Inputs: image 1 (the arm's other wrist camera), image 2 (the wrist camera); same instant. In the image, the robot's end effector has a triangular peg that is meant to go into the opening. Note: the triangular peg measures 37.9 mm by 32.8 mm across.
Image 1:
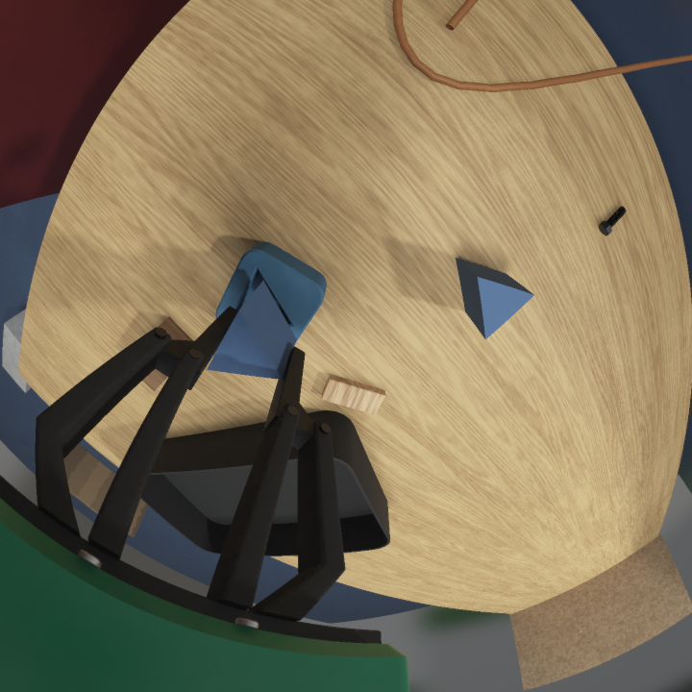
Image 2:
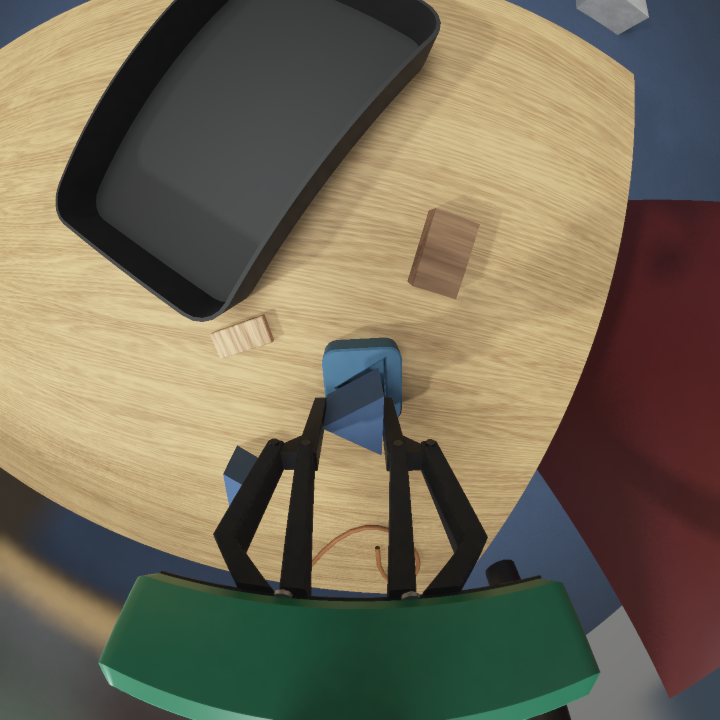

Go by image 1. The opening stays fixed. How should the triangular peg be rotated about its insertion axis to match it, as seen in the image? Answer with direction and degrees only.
counterclockwise 3 degrees

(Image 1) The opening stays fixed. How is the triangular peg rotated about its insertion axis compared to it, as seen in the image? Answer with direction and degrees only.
clockwise 3 degrees

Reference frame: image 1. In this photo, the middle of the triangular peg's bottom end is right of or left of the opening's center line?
Right

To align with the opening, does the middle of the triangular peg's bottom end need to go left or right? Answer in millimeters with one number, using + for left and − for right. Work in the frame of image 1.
+5.5

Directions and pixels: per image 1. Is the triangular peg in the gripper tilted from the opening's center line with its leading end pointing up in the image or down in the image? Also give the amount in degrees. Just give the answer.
0 degrees

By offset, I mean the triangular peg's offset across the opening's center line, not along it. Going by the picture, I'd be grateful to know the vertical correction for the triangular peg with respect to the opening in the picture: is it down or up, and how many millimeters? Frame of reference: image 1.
Up, 2.7 mm

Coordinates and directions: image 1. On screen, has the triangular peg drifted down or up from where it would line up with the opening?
Down
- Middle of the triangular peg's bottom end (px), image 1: [263, 318]
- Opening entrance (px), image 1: [258, 306]
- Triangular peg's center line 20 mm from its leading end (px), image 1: [253, 335]
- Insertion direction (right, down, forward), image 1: [0.03, -0.48, 0.88]
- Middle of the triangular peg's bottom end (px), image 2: [360, 394]
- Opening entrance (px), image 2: [369, 386]
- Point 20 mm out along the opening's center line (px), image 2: [371, 400]
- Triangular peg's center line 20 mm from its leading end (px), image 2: [361, 410]
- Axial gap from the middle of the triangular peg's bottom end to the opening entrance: 10.6 mm
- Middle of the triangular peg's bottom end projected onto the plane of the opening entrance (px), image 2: [360, 387]
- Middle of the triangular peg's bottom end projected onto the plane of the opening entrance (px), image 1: [268, 310]

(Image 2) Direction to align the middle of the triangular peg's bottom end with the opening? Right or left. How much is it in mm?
6.1 mm right

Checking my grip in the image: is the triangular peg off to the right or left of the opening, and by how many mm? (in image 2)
Left, 6.1 mm
